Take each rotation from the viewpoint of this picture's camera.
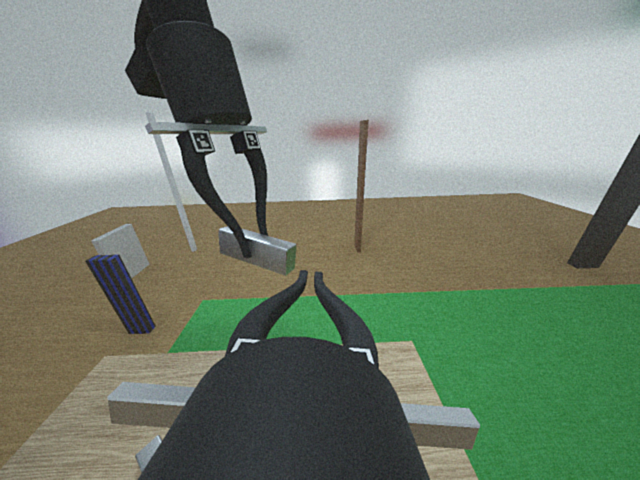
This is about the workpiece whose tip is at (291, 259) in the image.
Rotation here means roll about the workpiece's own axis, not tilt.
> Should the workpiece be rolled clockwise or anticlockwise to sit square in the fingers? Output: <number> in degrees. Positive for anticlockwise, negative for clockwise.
7
